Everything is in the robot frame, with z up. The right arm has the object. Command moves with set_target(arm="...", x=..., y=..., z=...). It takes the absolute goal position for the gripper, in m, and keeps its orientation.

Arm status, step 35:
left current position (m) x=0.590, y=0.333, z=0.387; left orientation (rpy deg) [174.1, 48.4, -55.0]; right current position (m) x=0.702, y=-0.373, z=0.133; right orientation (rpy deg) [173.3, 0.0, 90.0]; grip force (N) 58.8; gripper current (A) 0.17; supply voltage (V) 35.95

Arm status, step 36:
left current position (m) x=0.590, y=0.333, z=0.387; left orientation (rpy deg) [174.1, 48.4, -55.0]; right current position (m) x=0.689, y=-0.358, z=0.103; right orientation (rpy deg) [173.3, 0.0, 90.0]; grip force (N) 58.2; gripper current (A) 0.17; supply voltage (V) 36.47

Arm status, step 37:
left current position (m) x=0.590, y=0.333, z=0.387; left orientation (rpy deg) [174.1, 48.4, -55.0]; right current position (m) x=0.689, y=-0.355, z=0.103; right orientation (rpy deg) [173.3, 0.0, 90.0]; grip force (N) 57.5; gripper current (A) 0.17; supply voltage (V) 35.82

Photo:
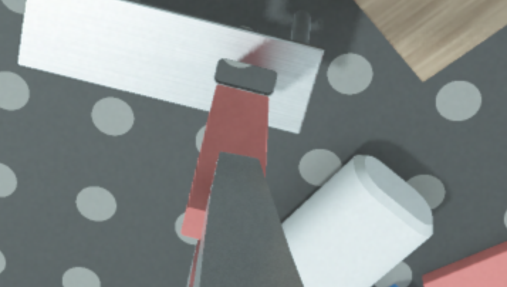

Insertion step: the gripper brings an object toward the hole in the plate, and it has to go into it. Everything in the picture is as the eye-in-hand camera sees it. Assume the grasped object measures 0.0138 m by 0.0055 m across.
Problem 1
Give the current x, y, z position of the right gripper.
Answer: x=0.689, y=-0.355, z=0.103
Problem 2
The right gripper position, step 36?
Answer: x=0.689, y=-0.358, z=0.103
